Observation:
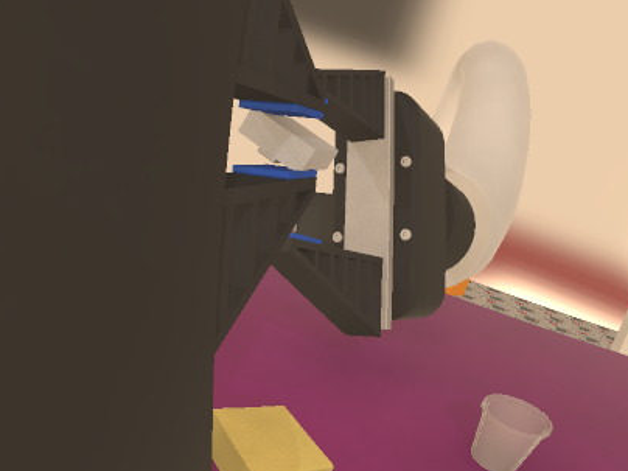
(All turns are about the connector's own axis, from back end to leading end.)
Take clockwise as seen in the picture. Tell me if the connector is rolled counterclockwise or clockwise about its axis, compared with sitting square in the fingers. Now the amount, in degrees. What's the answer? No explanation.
Clockwise, 27.9°
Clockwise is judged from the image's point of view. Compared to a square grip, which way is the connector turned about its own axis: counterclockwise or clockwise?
Clockwise
